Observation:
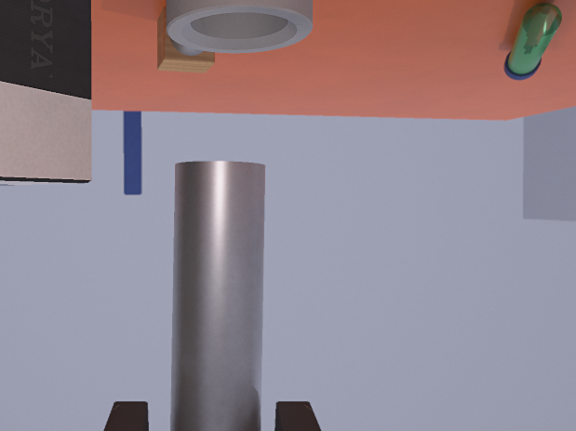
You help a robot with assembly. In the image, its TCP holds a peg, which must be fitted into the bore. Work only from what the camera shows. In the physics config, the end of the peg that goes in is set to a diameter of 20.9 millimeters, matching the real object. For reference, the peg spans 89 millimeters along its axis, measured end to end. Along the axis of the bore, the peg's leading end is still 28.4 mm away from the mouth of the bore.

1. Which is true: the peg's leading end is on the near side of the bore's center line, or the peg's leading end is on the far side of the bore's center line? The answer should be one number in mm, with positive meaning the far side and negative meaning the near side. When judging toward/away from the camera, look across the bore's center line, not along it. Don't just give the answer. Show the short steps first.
Tip at (220, 165), bore at (238, 33)
Gap along the axis ≈ 28.4 mm
Pushed straight in, it lands at (220, 42)
Its miss has a component of 9.1 px to the far side
Scale that way ≈ 1.39 px/mm
Offset = 9.1 / 1.39 = 6.5 mm
Answer: +6.5
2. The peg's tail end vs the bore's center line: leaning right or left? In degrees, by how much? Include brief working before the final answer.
Tip at (220, 165)
50 mm back along its center line: (216, 380)
If it were straight, that would be at (220, 379)
The difference has a component of 3.7 px left
At about 4.3 px/mm, that's 3.7 / 4.3 = 0.9 mm
Its tail end leans asin(0.9 / 50) = 1° that way, so its tip points right
Answer: 1 degree left
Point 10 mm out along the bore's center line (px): (238, 79)
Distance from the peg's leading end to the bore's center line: 7.8 mm
